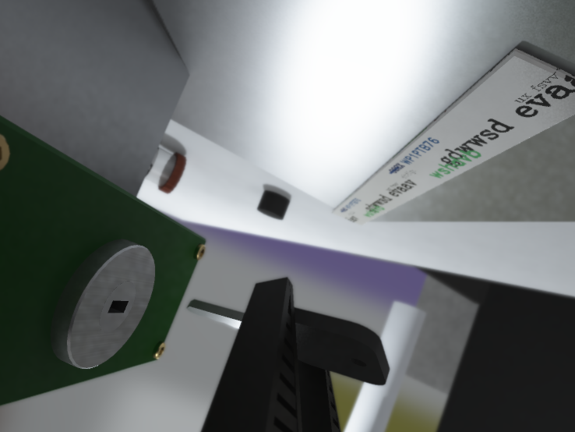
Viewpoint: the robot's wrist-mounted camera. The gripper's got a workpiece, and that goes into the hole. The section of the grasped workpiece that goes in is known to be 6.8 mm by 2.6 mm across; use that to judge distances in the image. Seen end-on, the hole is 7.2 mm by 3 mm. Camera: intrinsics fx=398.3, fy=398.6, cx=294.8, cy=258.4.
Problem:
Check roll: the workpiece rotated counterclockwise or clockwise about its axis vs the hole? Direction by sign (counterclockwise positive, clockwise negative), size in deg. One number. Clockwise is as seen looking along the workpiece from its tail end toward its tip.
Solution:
-23
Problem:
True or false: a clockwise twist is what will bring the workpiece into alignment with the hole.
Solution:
False
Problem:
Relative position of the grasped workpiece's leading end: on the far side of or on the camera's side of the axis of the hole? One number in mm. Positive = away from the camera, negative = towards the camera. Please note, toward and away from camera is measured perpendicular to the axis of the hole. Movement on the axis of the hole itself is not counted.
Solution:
26.0
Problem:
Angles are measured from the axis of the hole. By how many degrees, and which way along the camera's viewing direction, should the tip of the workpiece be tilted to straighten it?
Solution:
23° toward the camera
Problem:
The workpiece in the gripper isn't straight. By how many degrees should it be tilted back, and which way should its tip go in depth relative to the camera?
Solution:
23°, tip toward the camera
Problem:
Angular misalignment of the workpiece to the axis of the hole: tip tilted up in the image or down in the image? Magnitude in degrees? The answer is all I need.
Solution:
4 degrees down
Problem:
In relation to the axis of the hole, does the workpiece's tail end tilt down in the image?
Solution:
no
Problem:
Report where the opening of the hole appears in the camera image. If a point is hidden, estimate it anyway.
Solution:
(118, 306)
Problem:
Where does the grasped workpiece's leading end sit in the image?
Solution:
(189, 306)
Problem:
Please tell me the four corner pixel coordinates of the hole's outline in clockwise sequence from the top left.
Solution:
(112, 300), (128, 301), (123, 312), (107, 312)
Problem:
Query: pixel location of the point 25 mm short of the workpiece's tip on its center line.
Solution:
(259, 326)
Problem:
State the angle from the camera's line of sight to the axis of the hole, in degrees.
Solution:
64
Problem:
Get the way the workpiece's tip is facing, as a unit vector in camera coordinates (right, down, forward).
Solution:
[-0.87, -0.16, 0.46]
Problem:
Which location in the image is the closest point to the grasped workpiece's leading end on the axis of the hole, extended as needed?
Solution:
(145, 318)
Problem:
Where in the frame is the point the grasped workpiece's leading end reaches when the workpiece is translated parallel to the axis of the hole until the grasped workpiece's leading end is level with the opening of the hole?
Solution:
(168, 297)
